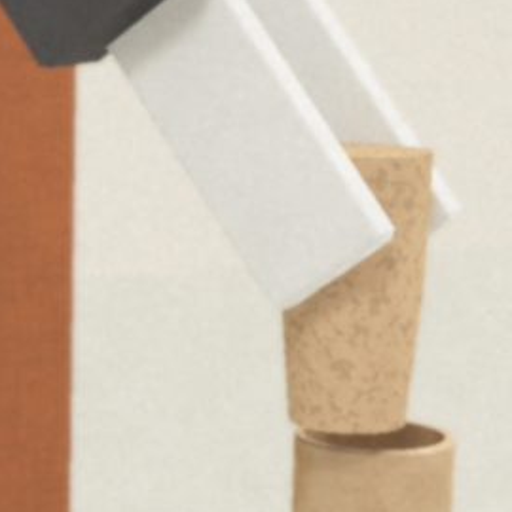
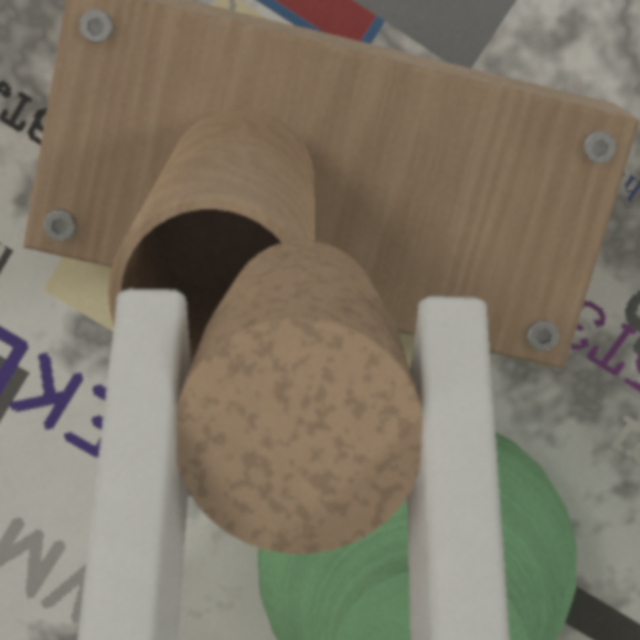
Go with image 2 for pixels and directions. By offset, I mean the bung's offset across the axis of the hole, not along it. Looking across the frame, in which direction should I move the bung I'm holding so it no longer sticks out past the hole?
To the left.
